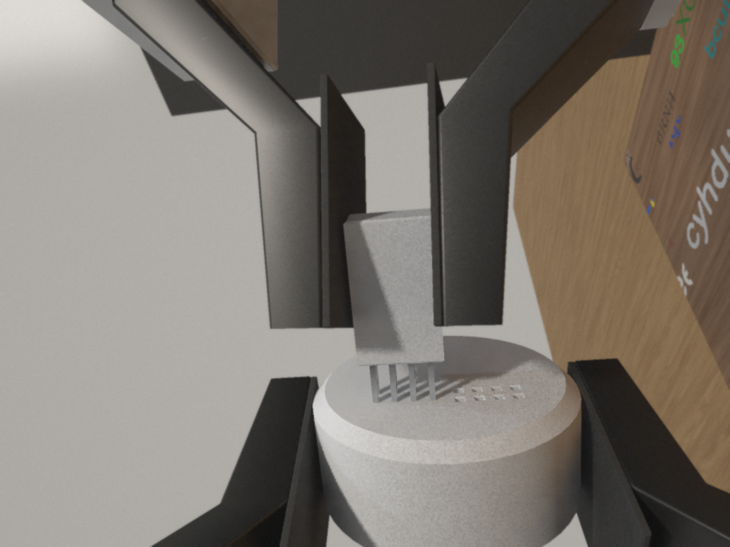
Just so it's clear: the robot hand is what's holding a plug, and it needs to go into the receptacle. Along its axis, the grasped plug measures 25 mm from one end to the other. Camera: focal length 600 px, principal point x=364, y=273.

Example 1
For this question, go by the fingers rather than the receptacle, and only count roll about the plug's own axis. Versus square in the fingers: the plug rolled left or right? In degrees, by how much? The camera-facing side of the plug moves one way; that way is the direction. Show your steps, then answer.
Across its tip, its midline runs from x=373, y=396 to x=435, y=393
Square in the fingers, that would run from x=374, y=395 to x=435, y=395
So it's rolled about 7° right
Answer: Right, 7°
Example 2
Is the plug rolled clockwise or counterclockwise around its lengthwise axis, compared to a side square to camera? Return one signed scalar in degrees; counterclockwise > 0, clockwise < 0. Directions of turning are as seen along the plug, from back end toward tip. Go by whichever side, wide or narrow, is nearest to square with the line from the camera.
-3
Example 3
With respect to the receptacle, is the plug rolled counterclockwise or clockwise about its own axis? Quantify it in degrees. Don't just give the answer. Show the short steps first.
Across its tip, its midline runs from x=373, y=396 to x=435, y=393
Matched to the receptacle, that would run from x=373, y=397 to x=435, y=393
So it's rolled about 1° clockwise
Answer: Clockwise, 1°
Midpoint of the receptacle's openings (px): x=488, y=393
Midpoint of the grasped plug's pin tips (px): x=404, y=395
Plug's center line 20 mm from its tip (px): x=392, y=252
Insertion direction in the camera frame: [0.09, 0.96, 0.25]
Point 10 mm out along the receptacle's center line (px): x=485, y=322
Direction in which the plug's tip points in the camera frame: [0.09, 0.96, 0.25]
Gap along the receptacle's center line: 0.1 mm
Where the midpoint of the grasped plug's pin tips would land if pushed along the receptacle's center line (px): x=404, y=396
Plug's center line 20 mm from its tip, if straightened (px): x=392, y=252
